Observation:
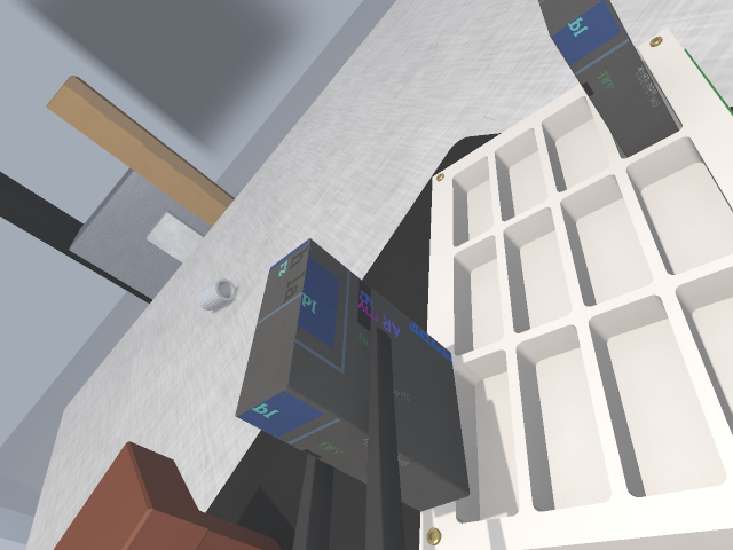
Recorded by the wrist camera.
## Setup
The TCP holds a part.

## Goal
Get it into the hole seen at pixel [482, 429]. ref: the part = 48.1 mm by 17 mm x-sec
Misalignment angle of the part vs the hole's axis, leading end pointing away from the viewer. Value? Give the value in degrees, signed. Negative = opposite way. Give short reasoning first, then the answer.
If it were straight, the part would be seen about 45° from end-on
It's seen about 44° from end-on
Its back end leans 45 - 44 = 1° toward the viewer, so its leading end points away from the viewer
Answer: 1
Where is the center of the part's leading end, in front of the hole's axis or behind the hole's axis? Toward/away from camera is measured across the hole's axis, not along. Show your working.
Leading end at (436, 424), hole at (482, 429)
Gap along the axis ≈ 7.4 mm
Pushed straight in, it lands at (450, 434)
Its miss has a component of 24.5 px away from the viewer
Scale that way ≈ 2.57 px/mm
Offset = 24.5 / 2.57 = 9.5 mm
Answer: Behind
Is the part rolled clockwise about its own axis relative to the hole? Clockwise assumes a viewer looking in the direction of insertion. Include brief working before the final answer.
Across its leading end, its midline runs from (414, 433) to (459, 415)
Matched to the hole, that would run from (414, 430) to (459, 418)
So it's rolled about 7° anticlockwise
Answer: No
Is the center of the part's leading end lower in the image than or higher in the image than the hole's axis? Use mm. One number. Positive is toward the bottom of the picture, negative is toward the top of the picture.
6.6
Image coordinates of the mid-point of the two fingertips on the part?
(355, 346)
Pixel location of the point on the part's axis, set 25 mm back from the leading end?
(383, 389)
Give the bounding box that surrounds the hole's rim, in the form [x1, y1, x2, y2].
[454, 347, 520, 524]
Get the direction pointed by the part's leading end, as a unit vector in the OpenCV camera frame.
[0.67, 0.55, 0.50]
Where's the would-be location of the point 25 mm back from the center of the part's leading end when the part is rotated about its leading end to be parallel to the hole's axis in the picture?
(382, 389)
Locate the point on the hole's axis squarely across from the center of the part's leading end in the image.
(468, 419)
